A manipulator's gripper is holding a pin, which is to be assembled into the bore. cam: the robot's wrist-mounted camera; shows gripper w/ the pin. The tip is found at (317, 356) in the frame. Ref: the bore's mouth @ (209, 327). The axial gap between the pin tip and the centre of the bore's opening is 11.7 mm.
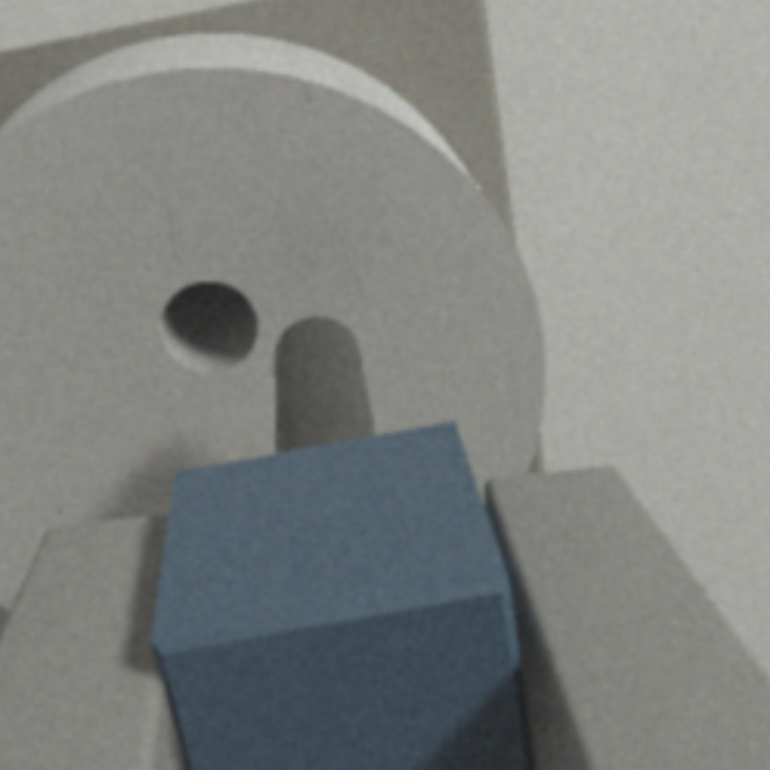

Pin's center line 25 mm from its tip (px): (329, 476)
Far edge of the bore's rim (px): (212, 372)
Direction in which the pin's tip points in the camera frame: [-0.06, -0.37, 0.93]
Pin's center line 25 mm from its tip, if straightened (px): (336, 474)
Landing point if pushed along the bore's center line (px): (310, 315)
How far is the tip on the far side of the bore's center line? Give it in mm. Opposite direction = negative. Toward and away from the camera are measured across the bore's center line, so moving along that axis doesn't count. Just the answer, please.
-1
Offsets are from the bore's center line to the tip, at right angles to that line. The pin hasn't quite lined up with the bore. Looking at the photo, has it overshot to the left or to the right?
It has overshot to the right.
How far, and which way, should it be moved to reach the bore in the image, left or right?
11 mm left
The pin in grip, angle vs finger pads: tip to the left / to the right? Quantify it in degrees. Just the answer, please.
0.0°
